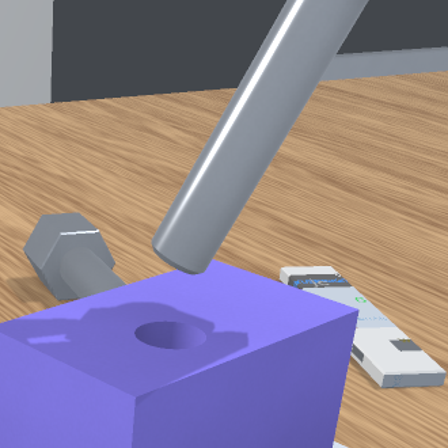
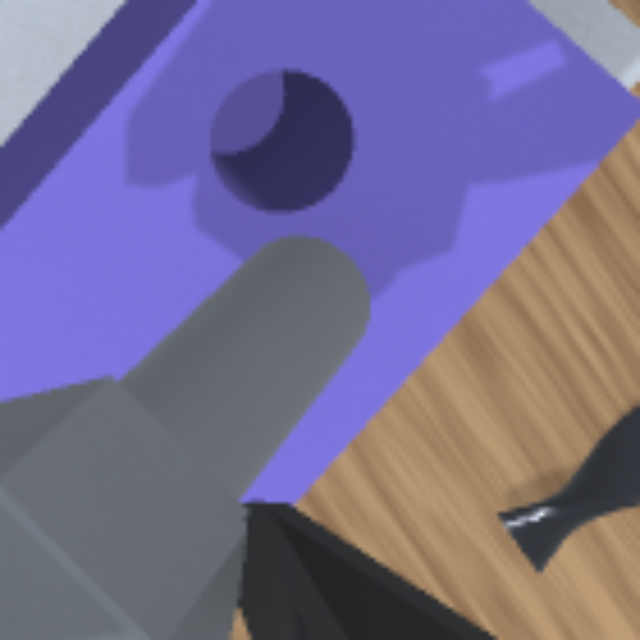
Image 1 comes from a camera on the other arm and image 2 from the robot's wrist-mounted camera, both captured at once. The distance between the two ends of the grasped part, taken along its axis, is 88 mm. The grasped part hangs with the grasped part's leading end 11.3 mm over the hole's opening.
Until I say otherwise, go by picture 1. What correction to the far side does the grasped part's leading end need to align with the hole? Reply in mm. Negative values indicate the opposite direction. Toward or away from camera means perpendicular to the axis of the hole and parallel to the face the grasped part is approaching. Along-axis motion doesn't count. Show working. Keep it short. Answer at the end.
Picture 1: leading end at (175, 261), hole at (170, 334)
Picture 2: leading end at (306, 297), hole at (281, 141)
Let g be the gap along the axis, d the offset away from picture 1's camera, and s the offset to the right in picture 1
s ≈ -0.5 mm
In picture 1 it looks 15.7 mm out along the axis: 0.93 g + 0.38 d = 15.7
In picture 2 it looks 10.4 mm across the axis (down is positive): 0.77 d + 0.64 s = 10.4
Solving: g = 11.2 mm, d = 13.9 mm
=> -13.9

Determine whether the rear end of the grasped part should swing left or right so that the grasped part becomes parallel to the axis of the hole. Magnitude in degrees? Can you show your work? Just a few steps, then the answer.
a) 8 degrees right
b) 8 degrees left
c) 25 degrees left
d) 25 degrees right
Leading end at (175, 261)
50 mm back along its center line: (306, 35)
If it were straight, that would be at (199, 5)
The difference has a component of 111.5 px right
At about 5.28 px/mm, that's 111.5 / 5.28 = 21.1 mm
Its rear end leans asin(21.1 / 50) = 25° that way, so its leading end points left
=> c
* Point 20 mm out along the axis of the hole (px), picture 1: (179, 241)
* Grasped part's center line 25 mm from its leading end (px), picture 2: (238, 373)
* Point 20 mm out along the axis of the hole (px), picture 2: (321, 174)
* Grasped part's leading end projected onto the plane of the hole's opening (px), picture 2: (284, 272)
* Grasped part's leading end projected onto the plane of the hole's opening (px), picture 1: (170, 310)

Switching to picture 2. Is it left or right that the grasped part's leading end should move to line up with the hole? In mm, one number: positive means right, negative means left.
-0.7

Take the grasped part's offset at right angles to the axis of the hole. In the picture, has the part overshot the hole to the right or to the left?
It has overshot to the right.
